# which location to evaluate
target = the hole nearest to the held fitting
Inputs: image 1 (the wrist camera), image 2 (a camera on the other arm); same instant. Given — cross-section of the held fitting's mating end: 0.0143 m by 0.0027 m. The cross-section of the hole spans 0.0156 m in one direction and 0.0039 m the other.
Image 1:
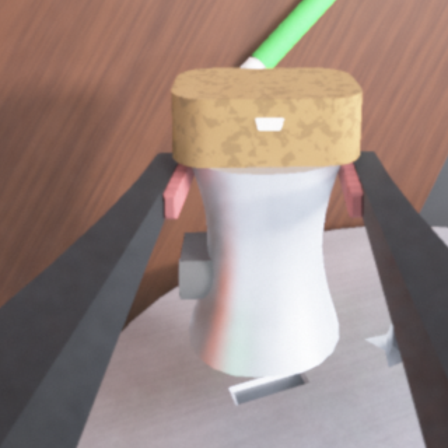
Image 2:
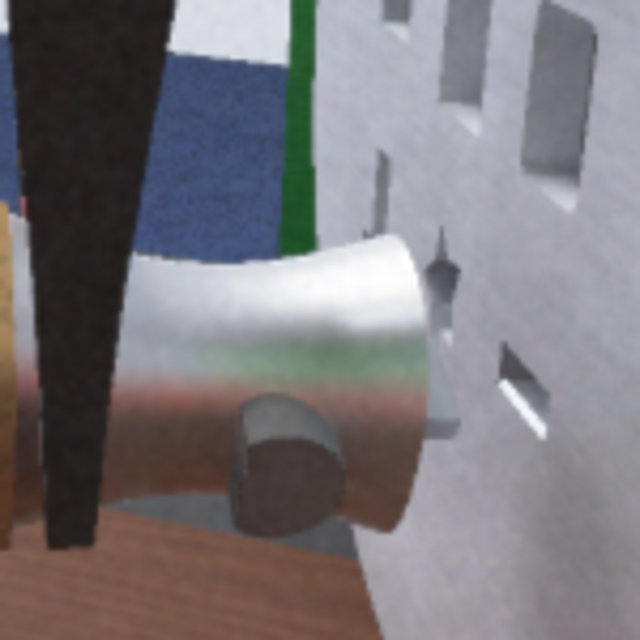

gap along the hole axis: 9.4 mm
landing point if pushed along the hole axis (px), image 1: [264, 390]
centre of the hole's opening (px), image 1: [269, 385]
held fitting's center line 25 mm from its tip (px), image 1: [264, 242]
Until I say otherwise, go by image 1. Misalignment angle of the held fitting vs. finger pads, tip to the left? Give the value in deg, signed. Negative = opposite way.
1
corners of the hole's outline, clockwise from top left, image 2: [503, 347], [546, 397], [542, 432], [500, 380]
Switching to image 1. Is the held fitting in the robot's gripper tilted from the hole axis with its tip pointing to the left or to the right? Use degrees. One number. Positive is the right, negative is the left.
-1
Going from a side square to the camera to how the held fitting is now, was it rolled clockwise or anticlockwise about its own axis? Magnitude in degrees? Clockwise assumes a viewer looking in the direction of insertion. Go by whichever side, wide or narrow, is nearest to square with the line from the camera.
3° anticlockwise
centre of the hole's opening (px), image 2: [522, 388]
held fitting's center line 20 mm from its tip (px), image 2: [264, 381]
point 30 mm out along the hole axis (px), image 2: [255, 393]
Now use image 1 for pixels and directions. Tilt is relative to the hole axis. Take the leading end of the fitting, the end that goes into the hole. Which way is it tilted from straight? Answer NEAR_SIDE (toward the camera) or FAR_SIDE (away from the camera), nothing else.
FAR_SIDE
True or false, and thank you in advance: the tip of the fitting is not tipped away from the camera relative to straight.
False
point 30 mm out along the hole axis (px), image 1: [268, 256]
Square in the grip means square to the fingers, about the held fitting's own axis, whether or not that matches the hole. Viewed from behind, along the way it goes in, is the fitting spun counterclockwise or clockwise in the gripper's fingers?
counterclockwise
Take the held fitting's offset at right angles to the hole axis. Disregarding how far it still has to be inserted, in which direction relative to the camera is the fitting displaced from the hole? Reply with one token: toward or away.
toward
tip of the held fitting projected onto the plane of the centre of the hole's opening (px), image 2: [528, 385]
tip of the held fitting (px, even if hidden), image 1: [263, 350]
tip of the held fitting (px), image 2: [445, 387]
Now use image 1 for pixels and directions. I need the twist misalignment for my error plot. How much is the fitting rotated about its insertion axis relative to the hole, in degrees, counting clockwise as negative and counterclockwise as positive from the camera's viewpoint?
-18°
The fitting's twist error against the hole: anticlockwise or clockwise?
The twist error is clockwise.
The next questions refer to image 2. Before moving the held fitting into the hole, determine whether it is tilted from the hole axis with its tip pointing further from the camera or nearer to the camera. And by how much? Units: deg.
1° further
